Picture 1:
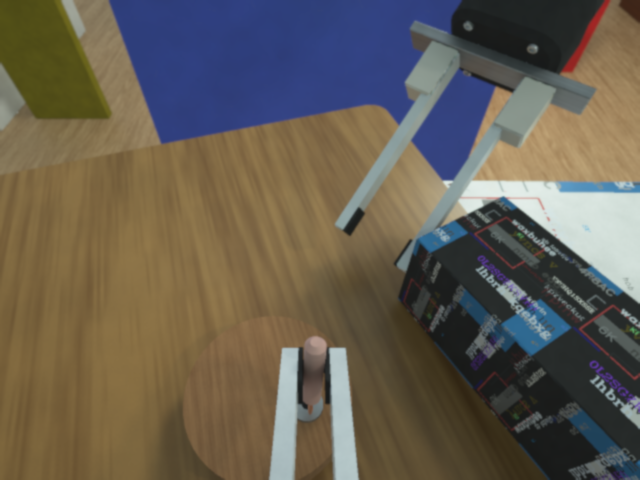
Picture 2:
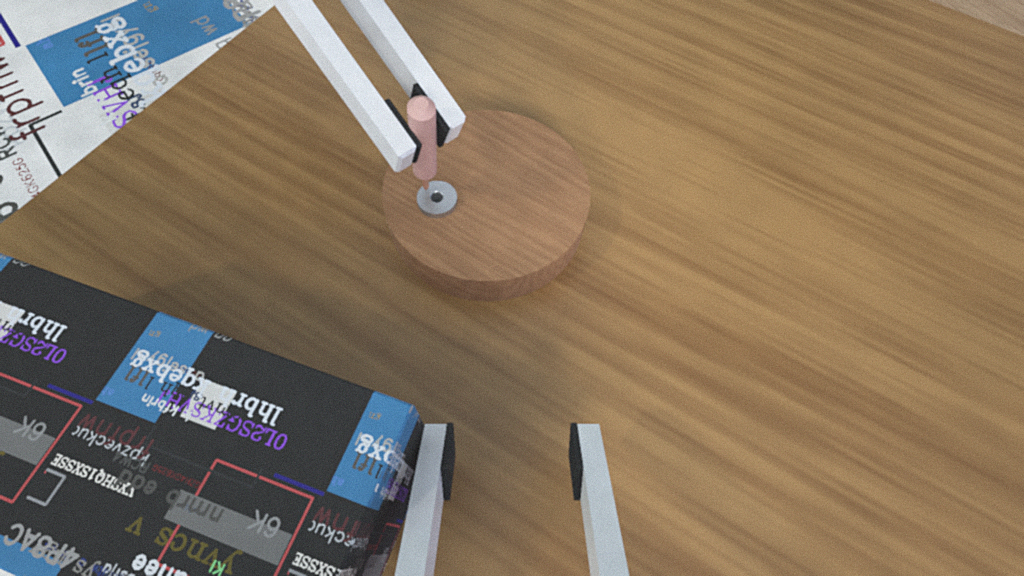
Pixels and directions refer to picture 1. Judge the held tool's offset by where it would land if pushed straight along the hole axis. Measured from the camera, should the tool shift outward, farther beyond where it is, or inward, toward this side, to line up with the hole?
Outward

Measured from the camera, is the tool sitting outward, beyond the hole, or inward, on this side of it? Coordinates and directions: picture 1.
Inward

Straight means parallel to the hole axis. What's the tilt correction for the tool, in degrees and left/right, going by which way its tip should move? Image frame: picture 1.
3.1° right

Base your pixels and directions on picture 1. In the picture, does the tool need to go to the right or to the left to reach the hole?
It needs to go to the left.

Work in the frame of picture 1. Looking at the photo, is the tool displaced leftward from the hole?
No

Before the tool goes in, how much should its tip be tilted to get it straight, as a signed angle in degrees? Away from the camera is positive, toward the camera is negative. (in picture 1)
+10.8°

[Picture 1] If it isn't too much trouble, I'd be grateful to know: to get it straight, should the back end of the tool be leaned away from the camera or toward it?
Toward

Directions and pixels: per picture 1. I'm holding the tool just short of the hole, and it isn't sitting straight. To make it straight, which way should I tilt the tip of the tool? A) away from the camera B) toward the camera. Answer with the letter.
A
